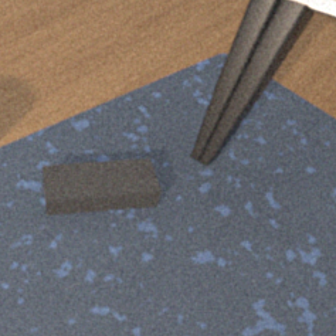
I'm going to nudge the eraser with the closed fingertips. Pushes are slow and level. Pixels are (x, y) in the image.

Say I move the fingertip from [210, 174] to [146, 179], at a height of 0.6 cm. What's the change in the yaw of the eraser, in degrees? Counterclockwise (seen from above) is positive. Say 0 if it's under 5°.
0

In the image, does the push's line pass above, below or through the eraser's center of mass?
Through it
